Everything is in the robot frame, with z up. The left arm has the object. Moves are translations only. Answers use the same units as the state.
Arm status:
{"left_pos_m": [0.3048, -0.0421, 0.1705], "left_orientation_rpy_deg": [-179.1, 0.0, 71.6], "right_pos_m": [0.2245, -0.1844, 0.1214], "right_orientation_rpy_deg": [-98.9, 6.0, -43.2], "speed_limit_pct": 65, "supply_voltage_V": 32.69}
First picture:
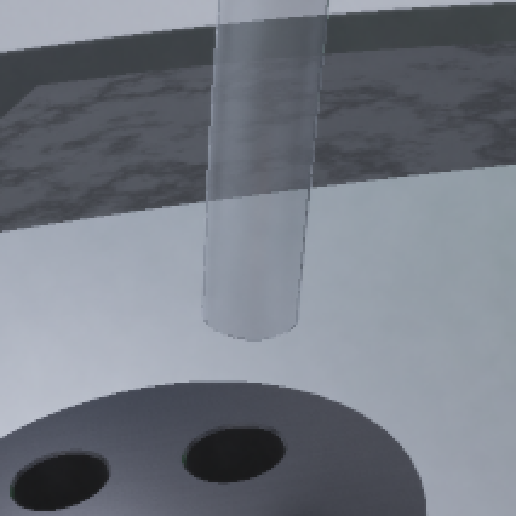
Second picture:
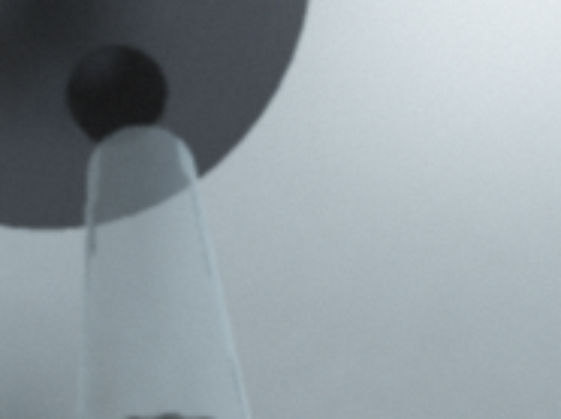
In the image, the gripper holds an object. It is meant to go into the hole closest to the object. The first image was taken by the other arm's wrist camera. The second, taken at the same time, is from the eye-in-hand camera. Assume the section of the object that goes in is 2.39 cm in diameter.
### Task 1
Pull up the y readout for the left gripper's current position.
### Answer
-0.0421
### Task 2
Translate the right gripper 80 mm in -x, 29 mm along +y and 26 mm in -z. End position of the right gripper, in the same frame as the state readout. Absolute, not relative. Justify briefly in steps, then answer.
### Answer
Now at [0.2245, -0.1844, 0.1214]
Move by [-0.0800, 0.0290, -0.0260]
x: 0.2245 - 0.0800 = 0.1445
y: -0.1844 + 0.0290 = -0.1554
z: 0.1214 - 0.0260 = 0.0954
=> [0.1445, -0.1554, 0.0954]
